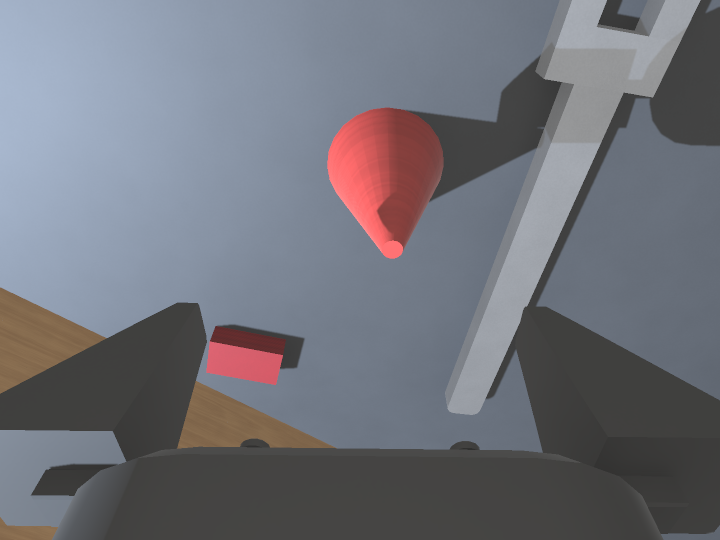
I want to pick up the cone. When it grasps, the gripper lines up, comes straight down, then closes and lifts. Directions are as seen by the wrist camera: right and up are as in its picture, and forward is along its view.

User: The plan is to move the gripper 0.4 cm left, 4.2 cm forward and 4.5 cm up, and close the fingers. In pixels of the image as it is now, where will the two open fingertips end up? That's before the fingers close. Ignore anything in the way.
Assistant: [227, 181] and [469, 184]

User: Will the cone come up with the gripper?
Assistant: No
